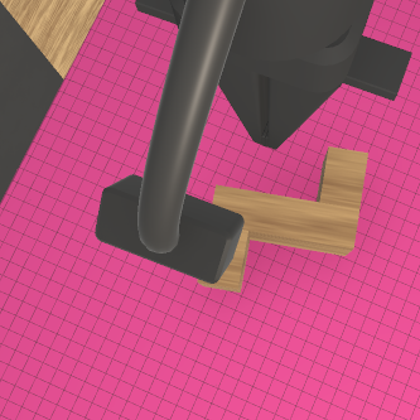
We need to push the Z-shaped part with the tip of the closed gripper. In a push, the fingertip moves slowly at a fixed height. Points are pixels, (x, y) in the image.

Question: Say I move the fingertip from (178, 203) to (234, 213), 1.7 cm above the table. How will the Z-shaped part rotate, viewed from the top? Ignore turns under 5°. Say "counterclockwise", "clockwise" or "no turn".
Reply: no turn
